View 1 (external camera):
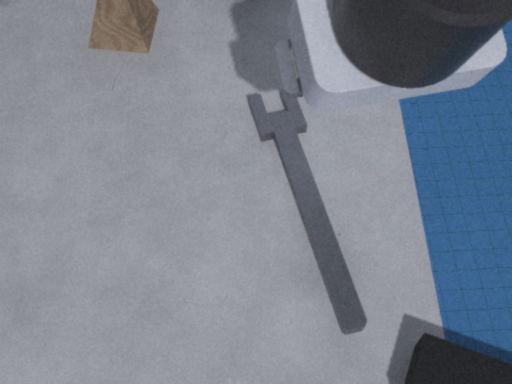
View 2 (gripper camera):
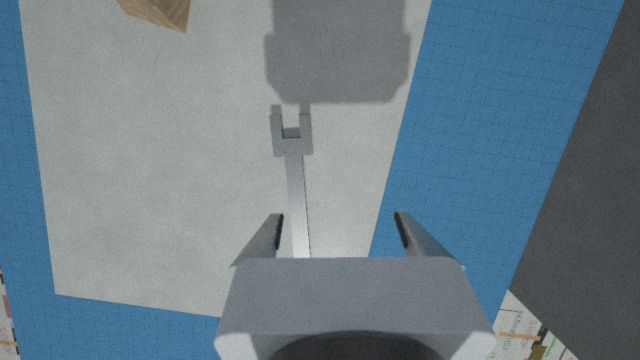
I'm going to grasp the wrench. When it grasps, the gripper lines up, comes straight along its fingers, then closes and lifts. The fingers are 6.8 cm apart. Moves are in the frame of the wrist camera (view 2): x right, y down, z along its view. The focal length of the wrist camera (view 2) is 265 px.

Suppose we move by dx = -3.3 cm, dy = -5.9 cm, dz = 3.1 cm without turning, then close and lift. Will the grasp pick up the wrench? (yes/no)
no
